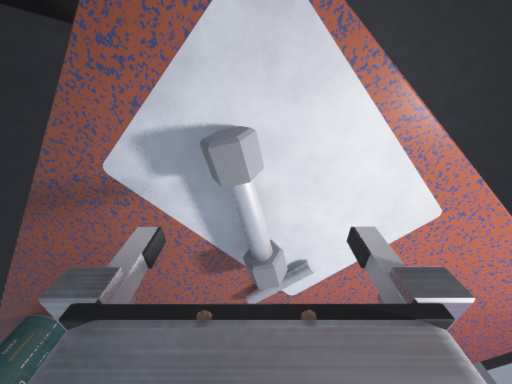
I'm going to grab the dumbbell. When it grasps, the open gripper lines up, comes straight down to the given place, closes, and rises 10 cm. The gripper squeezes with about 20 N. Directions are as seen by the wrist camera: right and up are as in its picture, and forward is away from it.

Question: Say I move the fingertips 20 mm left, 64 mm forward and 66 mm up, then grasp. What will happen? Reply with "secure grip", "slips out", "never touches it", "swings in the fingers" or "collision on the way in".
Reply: swings in the fingers

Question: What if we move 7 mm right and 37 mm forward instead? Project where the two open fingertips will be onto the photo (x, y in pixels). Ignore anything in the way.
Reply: (195, 223) and (334, 223)

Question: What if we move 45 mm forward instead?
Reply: (189, 222) and (322, 222)

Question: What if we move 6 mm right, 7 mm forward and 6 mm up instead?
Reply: (179, 222) and (353, 222)

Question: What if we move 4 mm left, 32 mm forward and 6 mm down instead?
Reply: (178, 232) and (322, 232)
